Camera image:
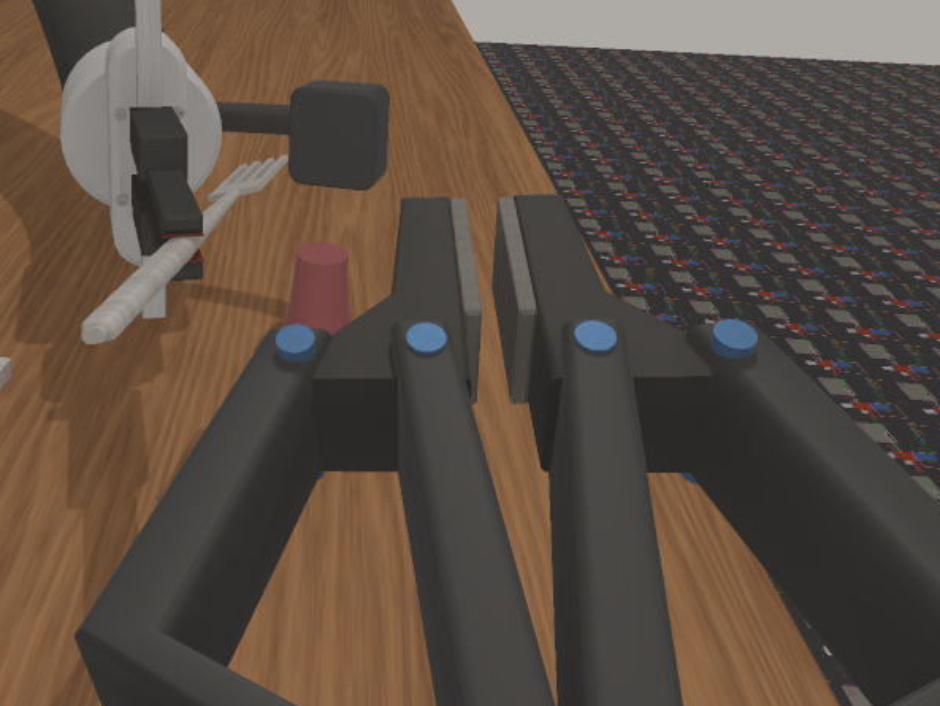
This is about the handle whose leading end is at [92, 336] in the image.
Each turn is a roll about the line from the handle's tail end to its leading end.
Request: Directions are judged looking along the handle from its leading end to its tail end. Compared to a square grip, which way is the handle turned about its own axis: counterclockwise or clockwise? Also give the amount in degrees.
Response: counterclockwise, 17 degrees
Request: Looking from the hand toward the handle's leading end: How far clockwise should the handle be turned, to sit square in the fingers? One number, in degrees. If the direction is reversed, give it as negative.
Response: -17
